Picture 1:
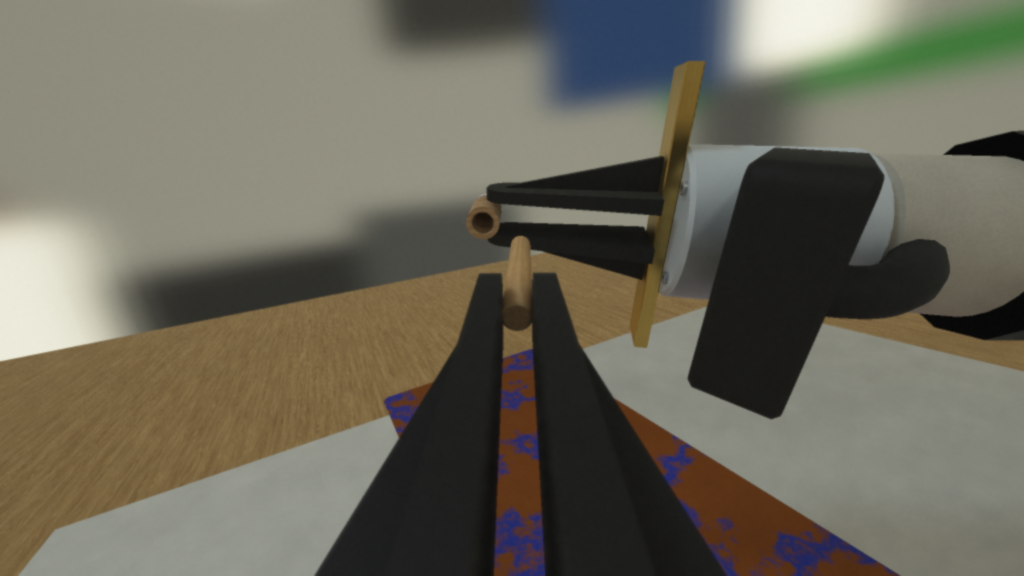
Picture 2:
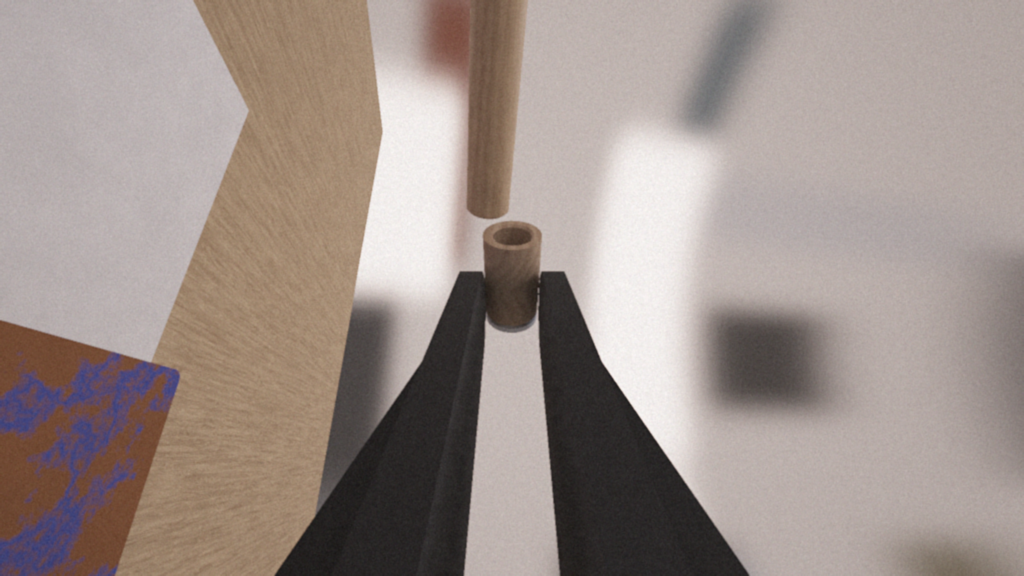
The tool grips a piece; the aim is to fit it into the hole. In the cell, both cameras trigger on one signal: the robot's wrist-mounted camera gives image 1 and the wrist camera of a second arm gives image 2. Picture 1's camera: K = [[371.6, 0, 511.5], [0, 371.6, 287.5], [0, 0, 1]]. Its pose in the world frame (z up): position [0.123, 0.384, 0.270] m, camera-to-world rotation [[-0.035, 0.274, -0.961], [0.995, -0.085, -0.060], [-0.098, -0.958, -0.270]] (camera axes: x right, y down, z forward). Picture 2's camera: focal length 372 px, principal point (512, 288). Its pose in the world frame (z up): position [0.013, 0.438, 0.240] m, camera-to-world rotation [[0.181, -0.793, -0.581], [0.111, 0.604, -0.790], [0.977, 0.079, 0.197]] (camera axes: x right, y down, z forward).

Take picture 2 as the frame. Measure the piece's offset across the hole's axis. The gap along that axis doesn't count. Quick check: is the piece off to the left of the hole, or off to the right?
It's off to the left.

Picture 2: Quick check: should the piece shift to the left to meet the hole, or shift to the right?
It should shift to the right.

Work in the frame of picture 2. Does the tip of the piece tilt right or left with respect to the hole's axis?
left

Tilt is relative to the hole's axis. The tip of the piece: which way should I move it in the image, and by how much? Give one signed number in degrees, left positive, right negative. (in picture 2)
-5°

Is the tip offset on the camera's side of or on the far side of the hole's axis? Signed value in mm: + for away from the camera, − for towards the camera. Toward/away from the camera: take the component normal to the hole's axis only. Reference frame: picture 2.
-15

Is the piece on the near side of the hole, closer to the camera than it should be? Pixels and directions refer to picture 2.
Yes

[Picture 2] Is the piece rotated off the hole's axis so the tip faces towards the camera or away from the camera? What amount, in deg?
1° towards
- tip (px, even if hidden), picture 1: (520, 244)
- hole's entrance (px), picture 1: (482, 223)
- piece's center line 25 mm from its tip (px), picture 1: (519, 265)
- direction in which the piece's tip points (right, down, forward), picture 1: [0.03, -0.36, 0.93]
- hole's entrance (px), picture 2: (512, 234)
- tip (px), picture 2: (487, 211)
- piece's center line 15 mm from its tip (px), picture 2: (492, 115)
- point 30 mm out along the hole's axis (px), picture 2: (514, 81)
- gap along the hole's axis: 13 mm
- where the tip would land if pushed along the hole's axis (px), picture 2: (489, 273)
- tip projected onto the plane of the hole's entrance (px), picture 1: (520, 234)
